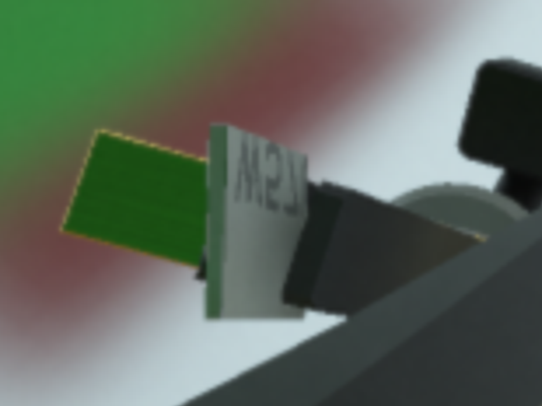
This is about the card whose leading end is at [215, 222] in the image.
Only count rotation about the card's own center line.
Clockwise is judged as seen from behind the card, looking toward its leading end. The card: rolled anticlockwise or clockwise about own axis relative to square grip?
Clockwise

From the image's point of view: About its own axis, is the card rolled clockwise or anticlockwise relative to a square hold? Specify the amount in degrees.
Anticlockwise, 16°
